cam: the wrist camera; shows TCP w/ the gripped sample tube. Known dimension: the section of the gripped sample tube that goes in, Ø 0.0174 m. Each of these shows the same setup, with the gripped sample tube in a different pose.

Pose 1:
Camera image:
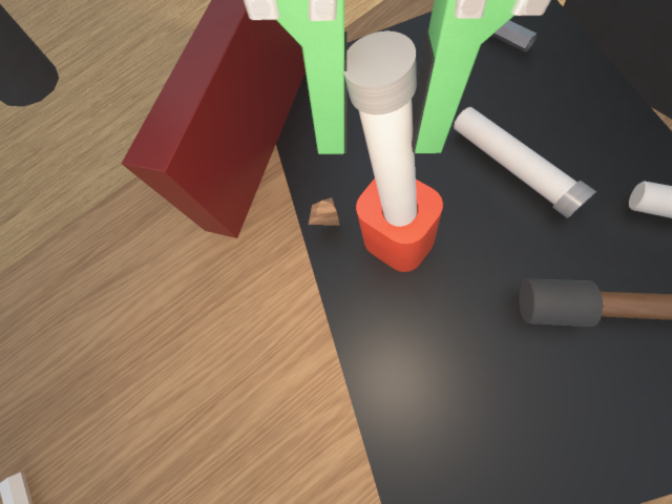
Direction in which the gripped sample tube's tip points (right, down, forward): [0.23, 0.35, 0.91]

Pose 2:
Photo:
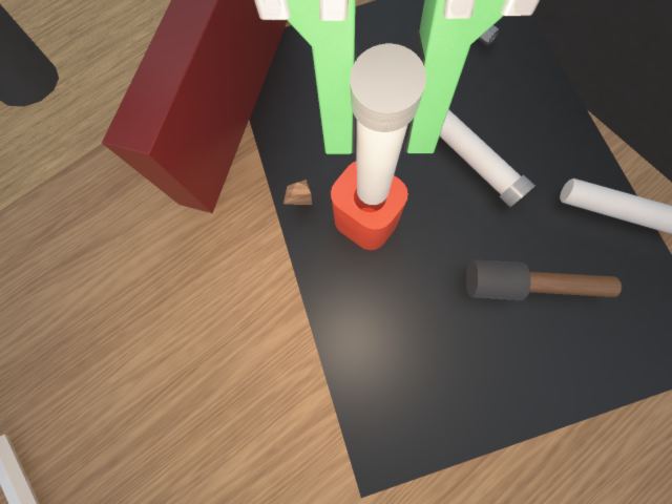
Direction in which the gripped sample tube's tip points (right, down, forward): [0.06, 0.15, 0.99]

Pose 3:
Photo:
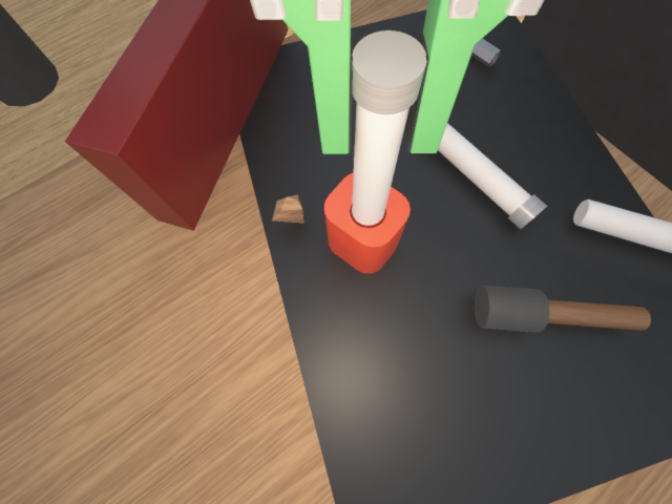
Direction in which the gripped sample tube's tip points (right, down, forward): [0.02, 0.34, 0.94]
